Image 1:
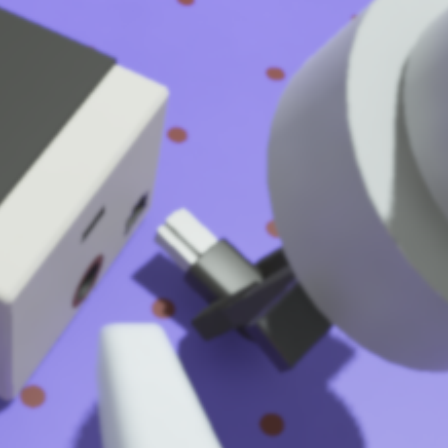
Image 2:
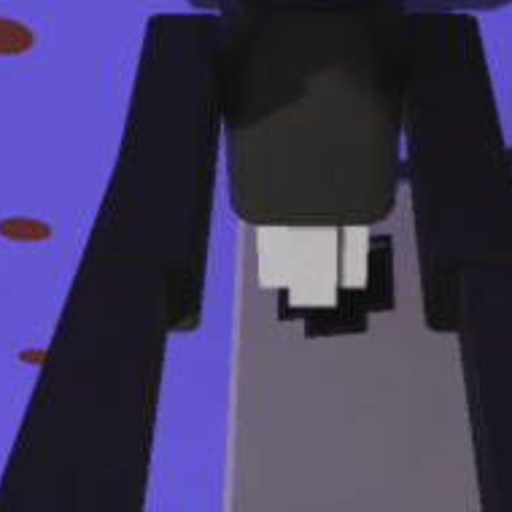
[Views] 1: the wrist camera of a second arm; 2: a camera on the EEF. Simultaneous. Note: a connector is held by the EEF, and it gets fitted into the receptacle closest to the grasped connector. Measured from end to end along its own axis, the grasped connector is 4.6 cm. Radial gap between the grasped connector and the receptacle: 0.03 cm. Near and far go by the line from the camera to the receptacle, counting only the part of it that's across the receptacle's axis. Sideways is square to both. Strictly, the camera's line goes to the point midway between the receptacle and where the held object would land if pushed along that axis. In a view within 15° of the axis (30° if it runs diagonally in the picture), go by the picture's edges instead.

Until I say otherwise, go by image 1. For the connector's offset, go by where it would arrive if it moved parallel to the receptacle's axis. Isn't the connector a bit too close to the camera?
Yes
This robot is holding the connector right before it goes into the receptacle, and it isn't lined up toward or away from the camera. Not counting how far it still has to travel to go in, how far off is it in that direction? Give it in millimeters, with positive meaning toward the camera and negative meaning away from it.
+1.8 mm
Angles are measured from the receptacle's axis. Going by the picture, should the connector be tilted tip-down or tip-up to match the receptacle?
tip-down
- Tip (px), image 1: [167, 223]
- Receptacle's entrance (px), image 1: [136, 213]
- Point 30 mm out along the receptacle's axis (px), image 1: [223, 257]
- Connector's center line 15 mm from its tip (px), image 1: [203, 257]
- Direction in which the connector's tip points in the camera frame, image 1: [-0.66, -0.65, 0.38]
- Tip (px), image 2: [312, 260]
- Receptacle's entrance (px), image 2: [335, 277]
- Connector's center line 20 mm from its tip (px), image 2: [312, 151]
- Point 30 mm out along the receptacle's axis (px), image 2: [266, 160]
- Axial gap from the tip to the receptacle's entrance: 10.5 mm
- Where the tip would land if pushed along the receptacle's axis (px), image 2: [334, 296]
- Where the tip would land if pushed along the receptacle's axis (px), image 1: [137, 208]
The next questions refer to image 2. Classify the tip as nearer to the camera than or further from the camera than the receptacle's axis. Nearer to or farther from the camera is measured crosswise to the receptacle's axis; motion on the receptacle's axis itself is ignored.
Nearer
